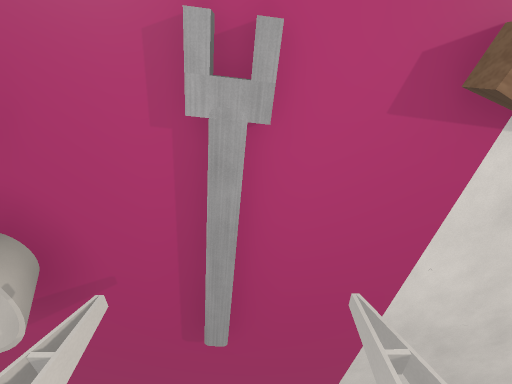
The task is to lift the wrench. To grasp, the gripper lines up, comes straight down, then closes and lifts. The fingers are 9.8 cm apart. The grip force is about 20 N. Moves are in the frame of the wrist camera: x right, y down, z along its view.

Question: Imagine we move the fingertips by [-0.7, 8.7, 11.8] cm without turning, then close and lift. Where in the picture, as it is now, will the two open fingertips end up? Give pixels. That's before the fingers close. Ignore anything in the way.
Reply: [180, 338] and [291, 338]

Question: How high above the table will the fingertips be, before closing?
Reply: 0.3 cm

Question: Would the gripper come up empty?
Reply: Yes
